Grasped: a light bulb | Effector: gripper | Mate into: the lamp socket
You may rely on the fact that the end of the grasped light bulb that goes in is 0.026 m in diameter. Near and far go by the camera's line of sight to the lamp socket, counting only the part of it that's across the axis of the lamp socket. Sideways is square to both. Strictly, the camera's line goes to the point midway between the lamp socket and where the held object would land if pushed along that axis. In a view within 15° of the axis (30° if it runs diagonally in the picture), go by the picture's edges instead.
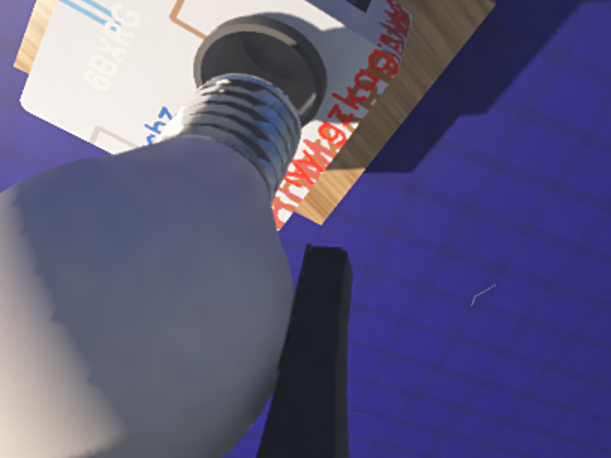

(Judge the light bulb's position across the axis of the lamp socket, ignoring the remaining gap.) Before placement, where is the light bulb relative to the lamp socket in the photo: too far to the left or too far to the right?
It's too far to the right.

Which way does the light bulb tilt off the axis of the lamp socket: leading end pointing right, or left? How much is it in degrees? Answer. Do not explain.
0.0 degrees

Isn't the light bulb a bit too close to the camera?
No

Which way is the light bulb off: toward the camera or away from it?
Away from the camera, 3.4 mm.

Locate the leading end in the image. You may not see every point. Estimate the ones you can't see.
(248, 119)

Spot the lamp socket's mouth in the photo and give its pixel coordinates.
(258, 83)

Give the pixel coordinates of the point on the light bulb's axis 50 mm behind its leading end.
(143, 287)

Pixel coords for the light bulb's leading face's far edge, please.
(226, 152)

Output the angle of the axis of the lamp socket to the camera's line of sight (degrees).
35.5 degrees

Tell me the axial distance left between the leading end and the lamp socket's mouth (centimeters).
0.95 cm

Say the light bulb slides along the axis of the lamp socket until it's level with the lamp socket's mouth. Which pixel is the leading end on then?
(261, 98)
